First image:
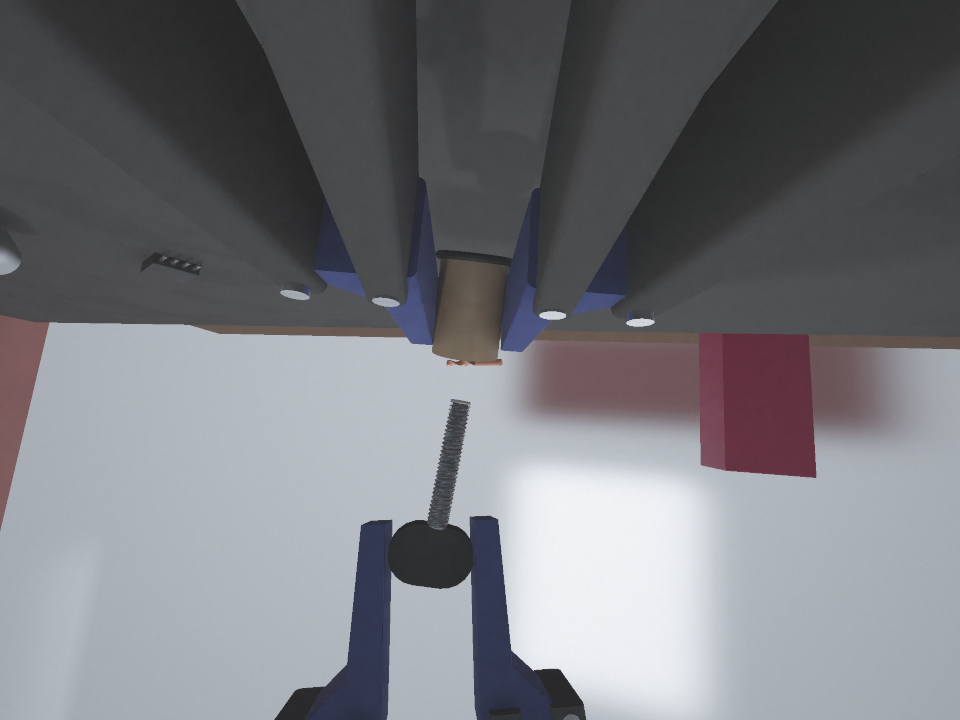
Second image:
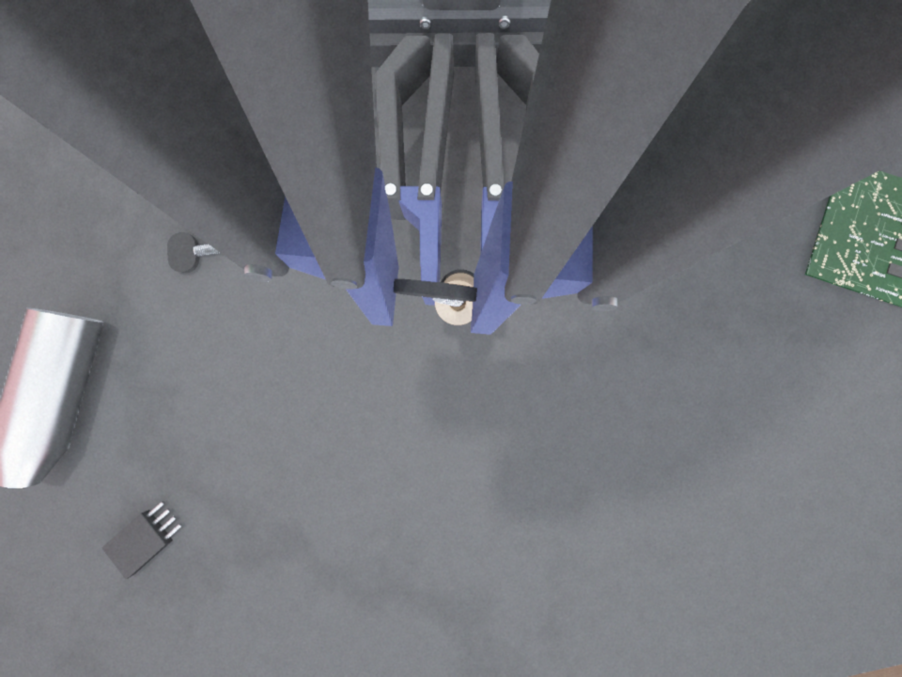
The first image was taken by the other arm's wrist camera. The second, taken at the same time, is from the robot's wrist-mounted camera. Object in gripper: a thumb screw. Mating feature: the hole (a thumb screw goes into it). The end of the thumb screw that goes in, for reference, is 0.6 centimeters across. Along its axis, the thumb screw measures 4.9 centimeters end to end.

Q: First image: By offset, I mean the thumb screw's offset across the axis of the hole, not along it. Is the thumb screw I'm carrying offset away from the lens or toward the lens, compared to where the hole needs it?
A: It's offset toward the lens.

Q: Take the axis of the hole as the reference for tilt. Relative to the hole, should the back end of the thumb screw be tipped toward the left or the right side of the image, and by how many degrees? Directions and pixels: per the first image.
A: Toward the right side, 5 degrees

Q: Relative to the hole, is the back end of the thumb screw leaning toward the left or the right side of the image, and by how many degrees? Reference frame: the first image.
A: Toward the left side, 5 degrees

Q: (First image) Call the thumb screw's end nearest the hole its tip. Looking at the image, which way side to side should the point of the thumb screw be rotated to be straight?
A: Left

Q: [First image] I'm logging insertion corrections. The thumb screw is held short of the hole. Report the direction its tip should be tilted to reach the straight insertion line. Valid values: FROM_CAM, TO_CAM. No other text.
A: TO_CAM

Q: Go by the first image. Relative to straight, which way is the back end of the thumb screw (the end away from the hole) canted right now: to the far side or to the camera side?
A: Camera side
